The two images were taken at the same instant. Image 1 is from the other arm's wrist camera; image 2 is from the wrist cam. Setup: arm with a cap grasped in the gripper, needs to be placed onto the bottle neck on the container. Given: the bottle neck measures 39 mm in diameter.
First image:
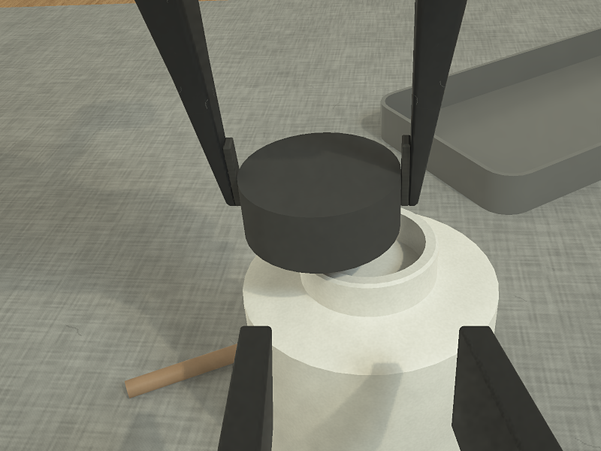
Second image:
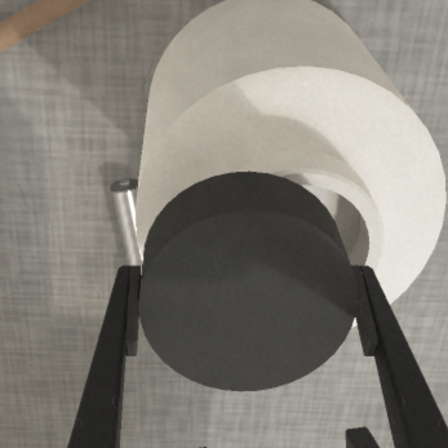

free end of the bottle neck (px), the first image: [367, 240]
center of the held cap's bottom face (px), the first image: [322, 224]
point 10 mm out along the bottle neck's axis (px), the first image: [366, 210]
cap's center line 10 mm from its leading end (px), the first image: [320, 194]
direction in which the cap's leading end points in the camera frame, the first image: [0.07, 0.81, 0.58]
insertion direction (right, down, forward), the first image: [0.07, 0.81, 0.58]
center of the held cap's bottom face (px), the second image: [242, 262]
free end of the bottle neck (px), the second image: [296, 251]
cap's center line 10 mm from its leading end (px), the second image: [245, 288]
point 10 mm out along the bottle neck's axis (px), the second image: [302, 275]
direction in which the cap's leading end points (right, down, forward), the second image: [0.00, -0.55, 0.83]
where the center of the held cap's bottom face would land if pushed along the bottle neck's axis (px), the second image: [240, 250]
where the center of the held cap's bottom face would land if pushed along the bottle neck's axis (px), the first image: [323, 239]
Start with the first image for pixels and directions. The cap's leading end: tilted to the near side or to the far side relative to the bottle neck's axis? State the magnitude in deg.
0 degrees
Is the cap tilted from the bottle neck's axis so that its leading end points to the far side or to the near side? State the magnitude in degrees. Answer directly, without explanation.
0 degrees
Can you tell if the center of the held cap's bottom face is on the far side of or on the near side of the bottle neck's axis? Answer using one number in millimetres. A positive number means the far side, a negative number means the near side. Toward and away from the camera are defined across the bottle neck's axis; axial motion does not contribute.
1.0
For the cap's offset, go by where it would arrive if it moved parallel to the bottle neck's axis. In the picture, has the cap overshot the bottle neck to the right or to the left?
It has overshot to the left.
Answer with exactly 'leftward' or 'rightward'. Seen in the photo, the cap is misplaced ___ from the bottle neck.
leftward
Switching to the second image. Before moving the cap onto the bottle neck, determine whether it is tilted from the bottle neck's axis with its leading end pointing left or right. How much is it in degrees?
0 degrees
